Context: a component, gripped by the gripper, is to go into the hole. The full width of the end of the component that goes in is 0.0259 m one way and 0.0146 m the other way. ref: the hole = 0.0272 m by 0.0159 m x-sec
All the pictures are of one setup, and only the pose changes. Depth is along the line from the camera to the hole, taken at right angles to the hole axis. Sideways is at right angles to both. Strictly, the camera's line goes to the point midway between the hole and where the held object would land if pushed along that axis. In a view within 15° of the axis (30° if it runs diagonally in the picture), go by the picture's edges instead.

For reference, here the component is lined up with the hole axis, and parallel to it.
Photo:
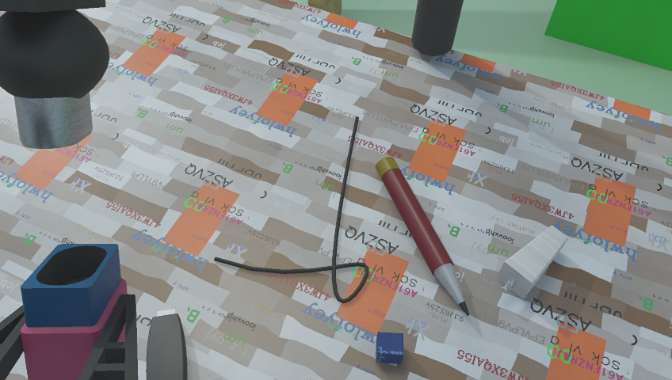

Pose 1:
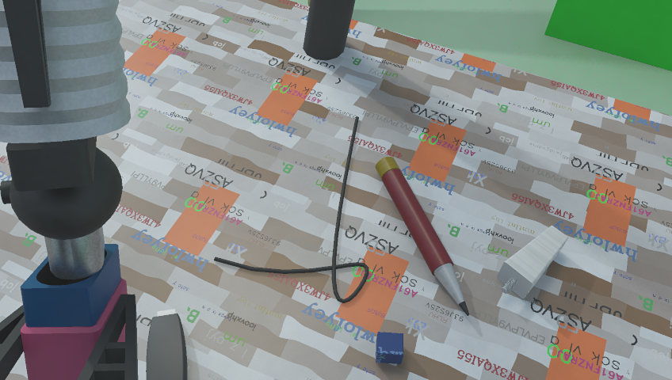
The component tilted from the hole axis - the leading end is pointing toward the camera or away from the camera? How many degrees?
5.4° away

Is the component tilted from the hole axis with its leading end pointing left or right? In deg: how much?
2.0° right

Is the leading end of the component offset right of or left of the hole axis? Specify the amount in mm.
2 mm right
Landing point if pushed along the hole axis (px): (79, 261)

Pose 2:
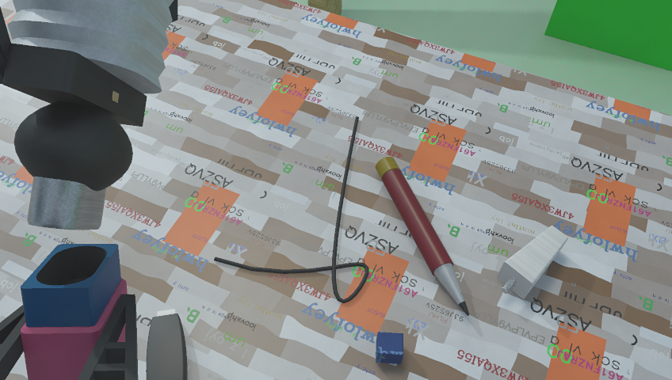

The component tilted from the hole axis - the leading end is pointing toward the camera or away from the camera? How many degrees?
16.7° toward

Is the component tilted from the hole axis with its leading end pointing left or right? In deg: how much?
13.9° left

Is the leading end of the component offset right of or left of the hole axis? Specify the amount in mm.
1 mm left
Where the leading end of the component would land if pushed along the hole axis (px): (70, 267)

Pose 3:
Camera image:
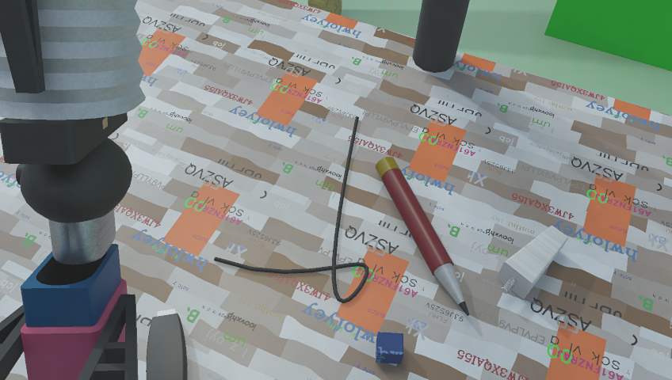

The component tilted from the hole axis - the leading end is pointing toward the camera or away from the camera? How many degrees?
0.4° away

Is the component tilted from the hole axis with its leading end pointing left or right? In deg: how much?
0.2° left

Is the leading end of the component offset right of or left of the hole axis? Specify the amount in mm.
4 mm right
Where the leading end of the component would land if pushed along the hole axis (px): (87, 254)

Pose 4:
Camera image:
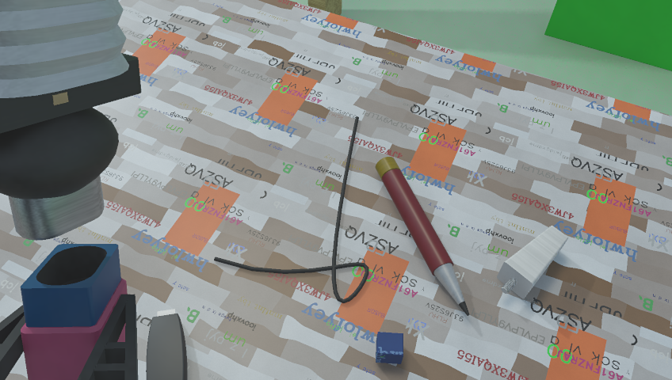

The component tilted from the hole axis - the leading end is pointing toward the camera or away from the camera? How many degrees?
7.9° away

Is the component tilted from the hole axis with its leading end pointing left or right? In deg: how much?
2.5° right

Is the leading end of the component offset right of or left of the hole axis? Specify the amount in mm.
2 mm left
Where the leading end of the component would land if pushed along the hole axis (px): (67, 261)

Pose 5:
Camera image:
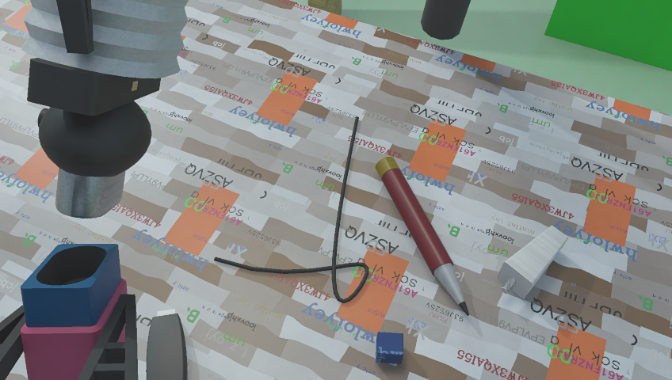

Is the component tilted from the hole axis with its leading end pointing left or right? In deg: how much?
10.7° left

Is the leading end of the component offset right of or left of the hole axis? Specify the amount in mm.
6 mm right
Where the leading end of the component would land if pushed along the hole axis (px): (94, 249)

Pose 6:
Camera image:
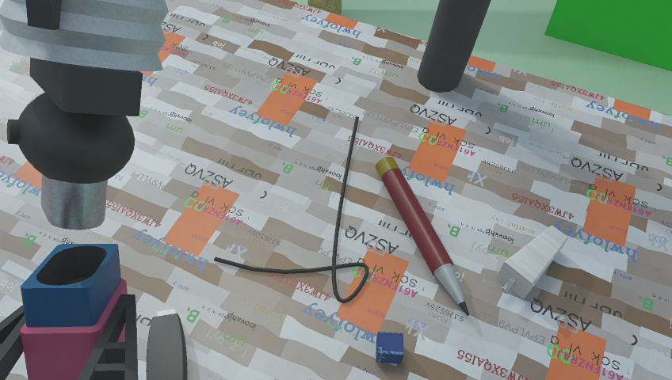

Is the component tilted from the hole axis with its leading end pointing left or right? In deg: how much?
8.4° left

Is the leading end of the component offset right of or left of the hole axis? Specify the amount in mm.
1 mm right
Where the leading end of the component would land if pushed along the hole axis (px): (78, 269)

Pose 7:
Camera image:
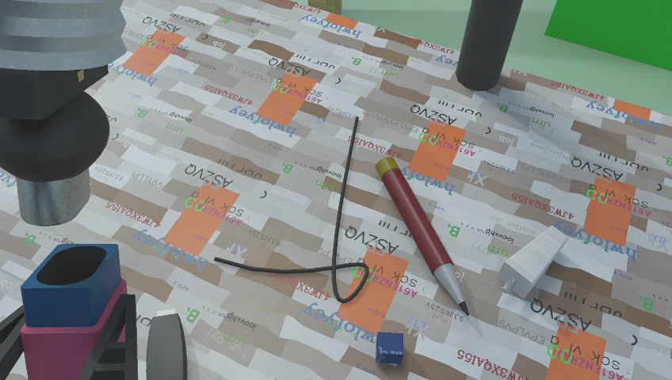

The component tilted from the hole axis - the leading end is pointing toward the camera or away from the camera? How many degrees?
5.3° away

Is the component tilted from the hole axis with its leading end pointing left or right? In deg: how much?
1.8° left

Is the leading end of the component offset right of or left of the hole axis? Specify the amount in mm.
2 mm left
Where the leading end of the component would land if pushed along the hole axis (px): (64, 264)
